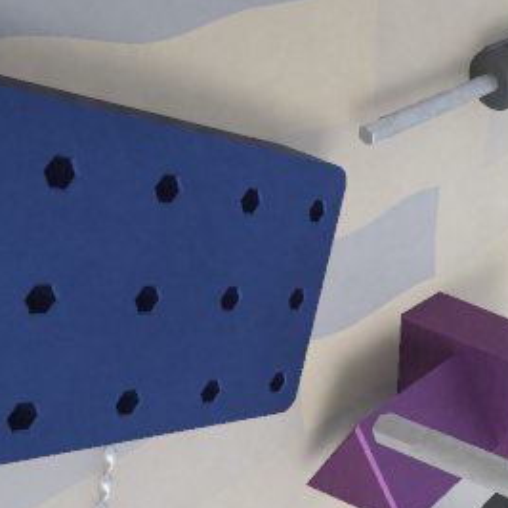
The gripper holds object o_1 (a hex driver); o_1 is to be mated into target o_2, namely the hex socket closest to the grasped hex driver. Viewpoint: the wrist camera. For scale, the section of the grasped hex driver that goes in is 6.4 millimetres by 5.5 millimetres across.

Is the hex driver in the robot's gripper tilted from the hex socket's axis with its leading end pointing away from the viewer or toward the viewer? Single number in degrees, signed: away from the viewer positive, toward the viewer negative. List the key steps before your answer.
If it were straight, the hex driver would be seen about 63° from end-on
It's seen about 53° from end-on
Its rear end leans 63 - 53 = 10° toward the viewer, so its leading end points away from the viewer
So: 10

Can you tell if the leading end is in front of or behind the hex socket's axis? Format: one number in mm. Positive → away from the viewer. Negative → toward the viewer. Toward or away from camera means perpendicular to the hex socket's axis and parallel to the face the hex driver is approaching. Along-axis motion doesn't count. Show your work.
Leading end at (382, 426), hex socket at (43, 300)
Gap along the axis ≈ 79.1 mm
Pushed straight in, it lands at (53, 286)
Its miss has a component of 3.0 px away from the viewer
Scale that way ≈ 4.22 px/mm
Offset = 3.0 / 4.22 = 0.7 mm
So: 0.7
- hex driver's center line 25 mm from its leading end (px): (487, 469)
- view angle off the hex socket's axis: 45 degrees
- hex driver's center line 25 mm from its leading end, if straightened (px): (495, 475)
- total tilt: 10 degrees
